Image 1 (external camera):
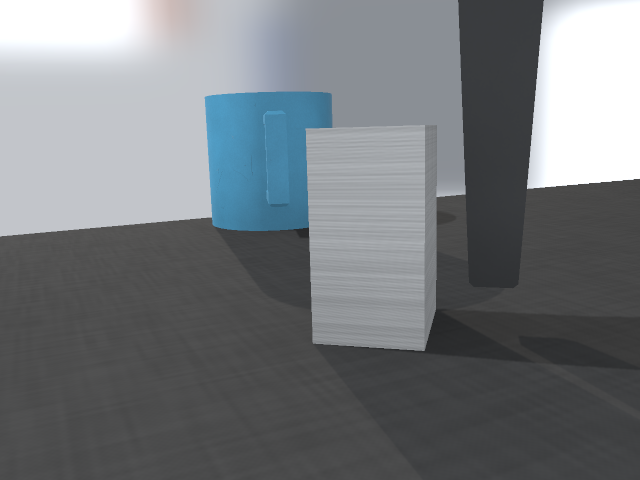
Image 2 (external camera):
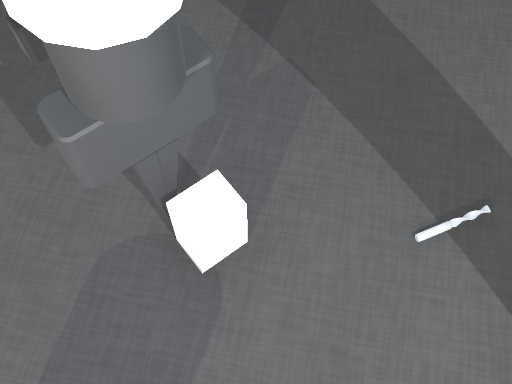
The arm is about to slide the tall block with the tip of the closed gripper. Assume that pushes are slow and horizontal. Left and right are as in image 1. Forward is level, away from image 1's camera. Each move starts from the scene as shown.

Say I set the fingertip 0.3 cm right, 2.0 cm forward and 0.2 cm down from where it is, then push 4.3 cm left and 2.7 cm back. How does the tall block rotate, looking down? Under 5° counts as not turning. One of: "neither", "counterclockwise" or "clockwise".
counterclockwise

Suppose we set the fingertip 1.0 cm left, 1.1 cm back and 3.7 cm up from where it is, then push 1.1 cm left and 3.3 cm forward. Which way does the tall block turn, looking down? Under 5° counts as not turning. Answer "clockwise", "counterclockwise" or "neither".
counterclockwise

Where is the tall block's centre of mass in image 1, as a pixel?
(378, 228)

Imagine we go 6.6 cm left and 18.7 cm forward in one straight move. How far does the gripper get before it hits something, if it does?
About 1.6 cm

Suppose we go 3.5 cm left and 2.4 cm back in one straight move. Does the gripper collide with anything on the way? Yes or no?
Yes
